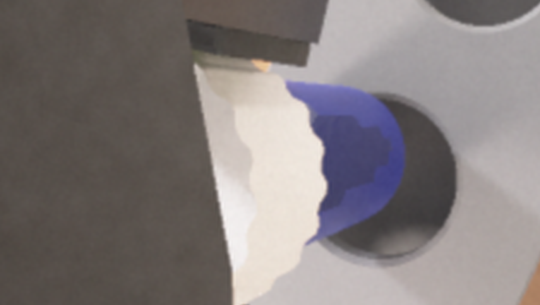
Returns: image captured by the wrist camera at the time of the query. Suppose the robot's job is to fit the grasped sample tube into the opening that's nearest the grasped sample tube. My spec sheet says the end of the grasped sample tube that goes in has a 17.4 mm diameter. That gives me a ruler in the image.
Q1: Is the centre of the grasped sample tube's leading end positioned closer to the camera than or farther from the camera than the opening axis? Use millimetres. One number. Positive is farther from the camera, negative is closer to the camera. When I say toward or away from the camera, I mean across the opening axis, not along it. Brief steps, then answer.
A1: Leading end at (339, 154), opening at (376, 179)
Gap along the axis ≈ 2.0 mm
Pushed straight in, it lands at (344, 154)
Its miss has a component of 25.8 px farther from the camera
Scale that way ≈ 7.58 px/mm
Offset = 25.8 / 7.58 = 3.4 mm
So: 3.4
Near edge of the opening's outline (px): (454, 162)
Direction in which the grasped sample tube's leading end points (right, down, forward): [0.13, 0.00, 0.99]
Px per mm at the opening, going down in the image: 7.8
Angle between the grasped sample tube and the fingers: 0 degrees
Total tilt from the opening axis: 0 degrees
